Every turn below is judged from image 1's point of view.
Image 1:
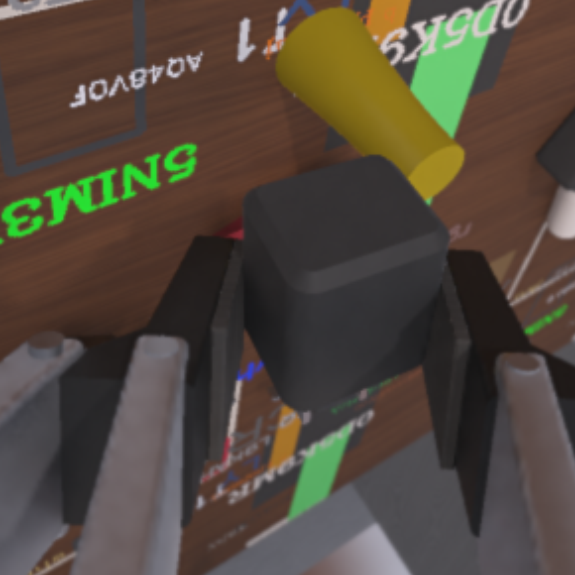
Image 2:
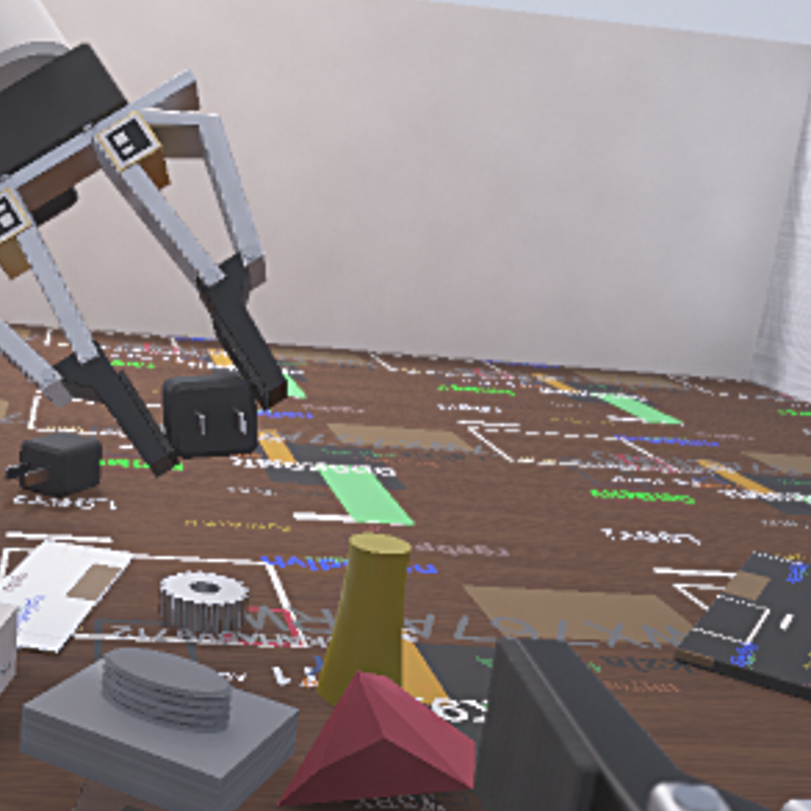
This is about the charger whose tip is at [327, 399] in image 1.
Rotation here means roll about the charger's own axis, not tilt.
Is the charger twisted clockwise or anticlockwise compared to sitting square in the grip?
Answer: anticlockwise
